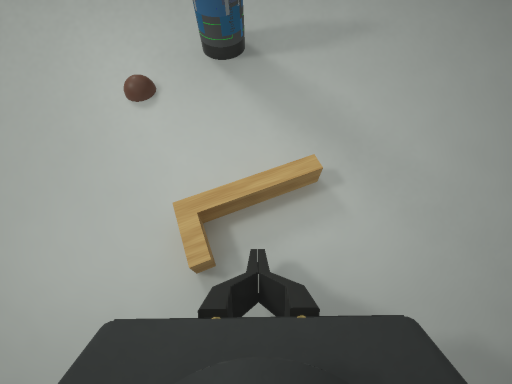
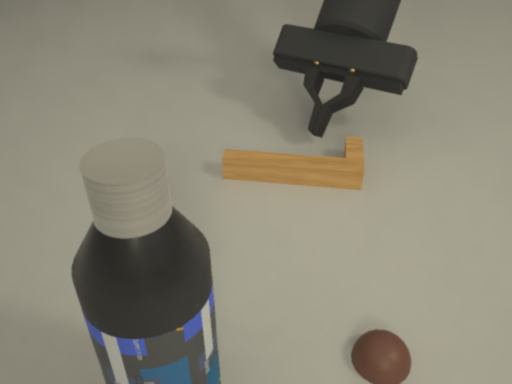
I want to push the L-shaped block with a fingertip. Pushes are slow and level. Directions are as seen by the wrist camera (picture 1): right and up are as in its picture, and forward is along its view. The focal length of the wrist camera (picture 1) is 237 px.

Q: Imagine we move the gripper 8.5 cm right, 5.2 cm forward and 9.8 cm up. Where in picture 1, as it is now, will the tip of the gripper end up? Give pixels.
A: (354, 133)

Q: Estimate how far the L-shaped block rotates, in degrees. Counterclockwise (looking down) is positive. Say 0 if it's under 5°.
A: 0

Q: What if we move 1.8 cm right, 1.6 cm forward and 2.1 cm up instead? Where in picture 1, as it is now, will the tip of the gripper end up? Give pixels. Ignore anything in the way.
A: (282, 226)
